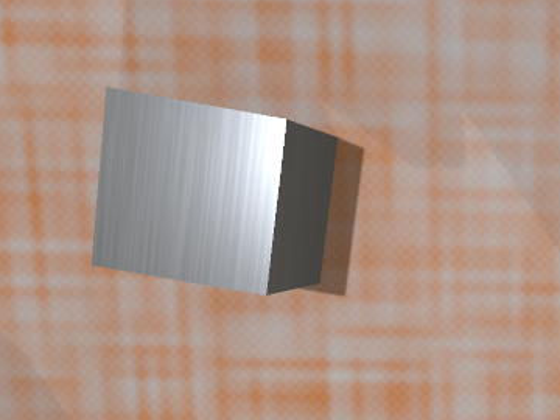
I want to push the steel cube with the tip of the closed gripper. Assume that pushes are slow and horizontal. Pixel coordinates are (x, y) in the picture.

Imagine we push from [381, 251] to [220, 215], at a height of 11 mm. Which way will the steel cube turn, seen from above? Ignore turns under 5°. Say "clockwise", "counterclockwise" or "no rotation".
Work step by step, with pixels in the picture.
In the picture, it goes mostly left.
The center of mass is at [224, 196]. Projected to the push's height, it's at [238, 197].
The push's line passes below the center of mass.
Pushing left, below the center of mass, turns it clockwise.
Answer: clockwise
